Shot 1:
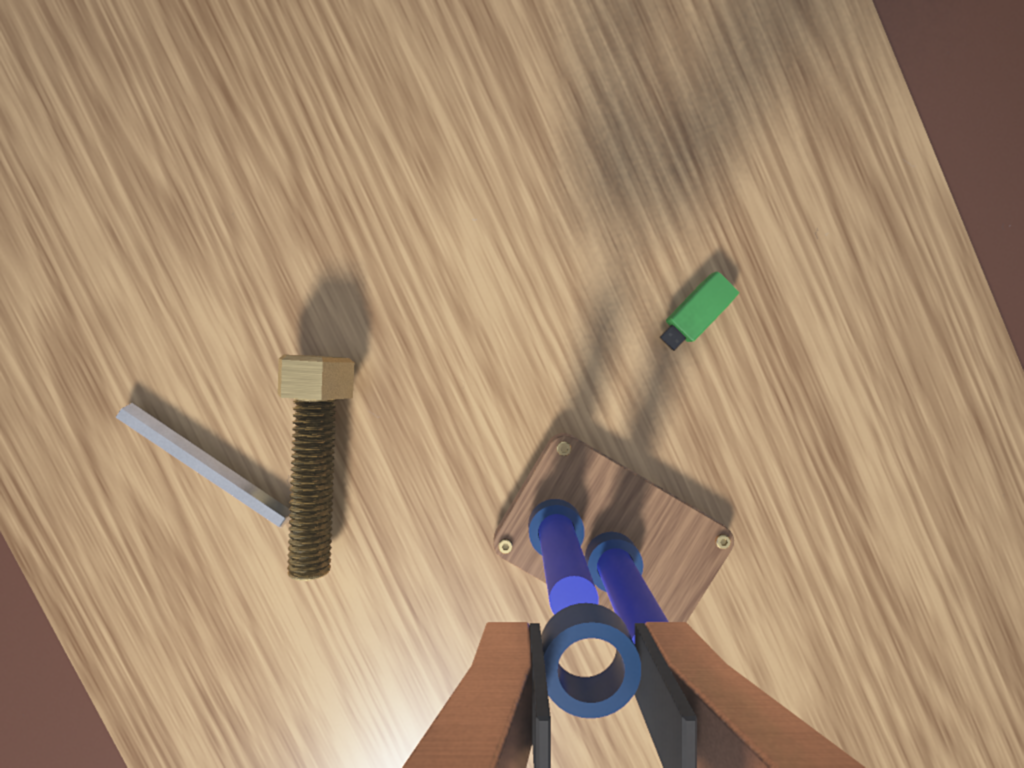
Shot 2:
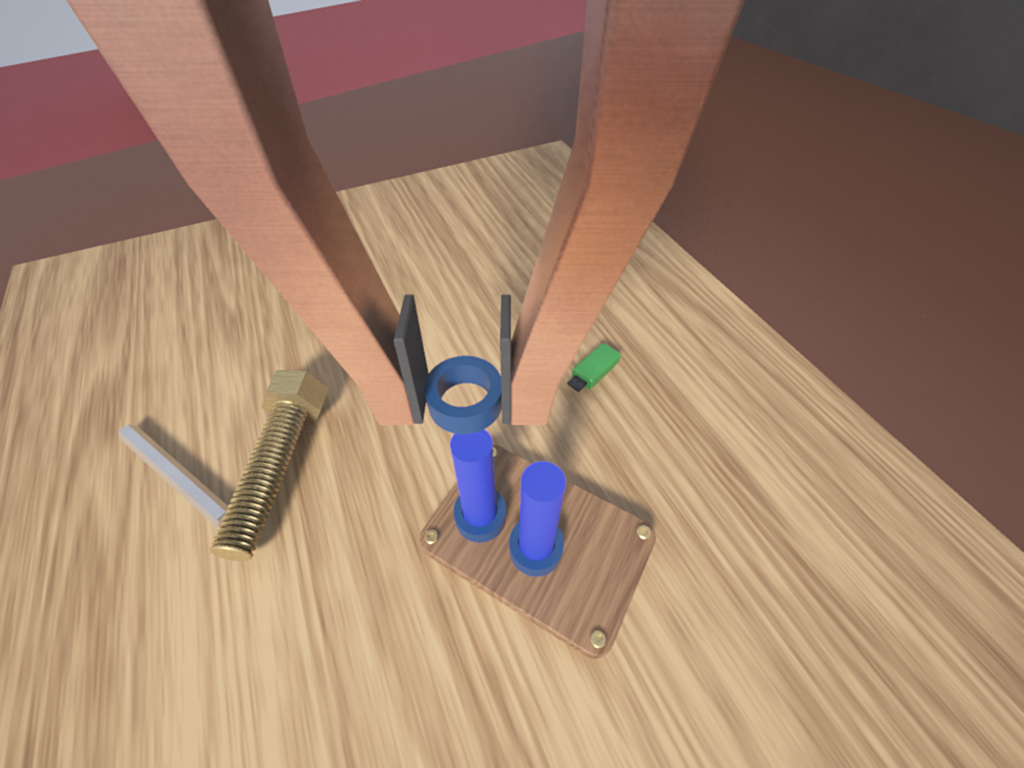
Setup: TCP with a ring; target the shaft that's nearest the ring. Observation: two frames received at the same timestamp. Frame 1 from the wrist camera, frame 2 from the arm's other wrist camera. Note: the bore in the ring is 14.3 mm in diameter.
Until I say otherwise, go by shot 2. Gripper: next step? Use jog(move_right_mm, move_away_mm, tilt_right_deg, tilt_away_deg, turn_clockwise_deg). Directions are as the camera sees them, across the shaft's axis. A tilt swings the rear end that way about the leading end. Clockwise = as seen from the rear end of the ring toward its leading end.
jog(0.1, -0.3, 0, 0, 0)
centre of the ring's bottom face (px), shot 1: [585, 646]
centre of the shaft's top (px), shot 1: [573, 600]
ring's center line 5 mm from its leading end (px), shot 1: [588, 660]
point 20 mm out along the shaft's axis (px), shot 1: [584, 643]
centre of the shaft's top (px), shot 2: [471, 443]
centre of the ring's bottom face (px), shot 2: [465, 403]
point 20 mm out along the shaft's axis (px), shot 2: [466, 407]
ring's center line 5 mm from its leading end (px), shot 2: [464, 392]
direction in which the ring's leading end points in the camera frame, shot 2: [0.00, 0.61, 0.79]
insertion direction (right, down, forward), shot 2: [0.00, 0.62, 0.79]
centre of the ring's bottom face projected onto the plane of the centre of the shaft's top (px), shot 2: [470, 442]
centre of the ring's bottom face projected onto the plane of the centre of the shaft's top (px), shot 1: [573, 599]
